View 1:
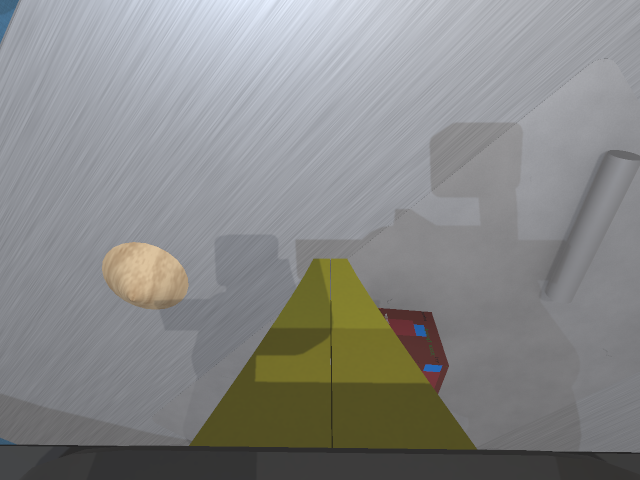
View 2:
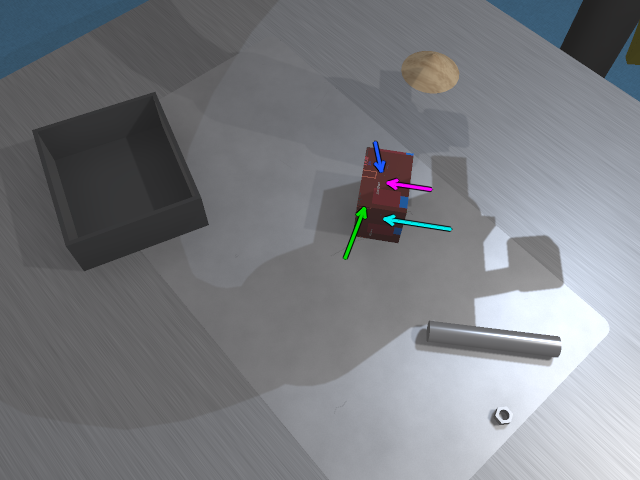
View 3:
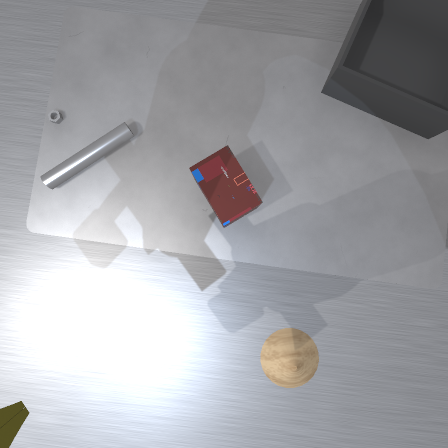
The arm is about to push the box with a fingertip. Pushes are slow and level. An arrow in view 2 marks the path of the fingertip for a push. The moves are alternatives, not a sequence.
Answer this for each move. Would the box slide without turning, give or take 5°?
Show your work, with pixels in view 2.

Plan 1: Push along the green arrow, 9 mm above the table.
Center of mass: [382, 195]
Path: [345, 257] to [364, 208]
Looking along the push, its line passes 14 mm left of the center of mass.
Pushing on the left turns it clockwise.
Answer: No

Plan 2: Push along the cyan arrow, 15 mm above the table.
Center of mass: [382, 195]
Path: [450, 229] to [385, 219]
Looking along the push, its line passes 18 mm left of the center of mass.
Pushing on the left turns it clockwise.
Answer: No
